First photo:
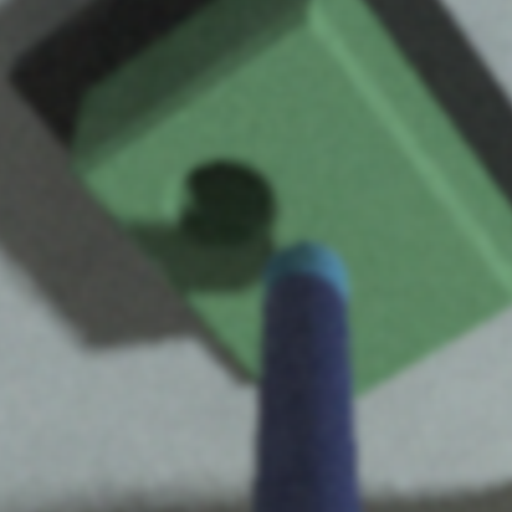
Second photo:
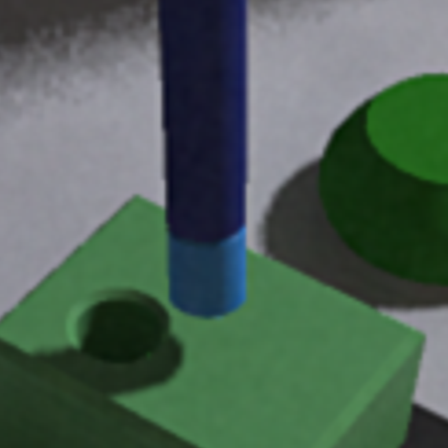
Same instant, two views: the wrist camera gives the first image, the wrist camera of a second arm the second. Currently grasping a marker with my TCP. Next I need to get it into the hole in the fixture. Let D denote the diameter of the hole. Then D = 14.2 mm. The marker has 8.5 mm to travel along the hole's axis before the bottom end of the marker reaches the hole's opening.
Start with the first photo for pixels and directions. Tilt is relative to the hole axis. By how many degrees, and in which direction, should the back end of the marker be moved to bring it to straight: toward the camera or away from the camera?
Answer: 10°, away from the camera
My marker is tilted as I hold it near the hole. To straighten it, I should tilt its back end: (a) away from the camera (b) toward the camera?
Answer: a
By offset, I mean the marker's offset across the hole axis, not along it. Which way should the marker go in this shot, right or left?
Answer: It should go left.
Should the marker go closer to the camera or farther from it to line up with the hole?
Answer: Closer
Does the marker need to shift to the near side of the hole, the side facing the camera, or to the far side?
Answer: near
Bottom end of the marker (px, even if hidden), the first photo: (304, 279)
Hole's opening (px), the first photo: (221, 208)
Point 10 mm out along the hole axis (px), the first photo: (218, 241)
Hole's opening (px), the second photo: (118, 324)
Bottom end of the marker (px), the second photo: (207, 299)
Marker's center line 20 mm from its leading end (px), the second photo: (205, 187)
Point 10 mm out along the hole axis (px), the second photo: (118, 280)
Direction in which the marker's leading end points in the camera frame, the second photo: [0.06, 0.78, 0.63]
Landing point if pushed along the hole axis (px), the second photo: (205, 337)
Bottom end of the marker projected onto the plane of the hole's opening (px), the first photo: (305, 250)
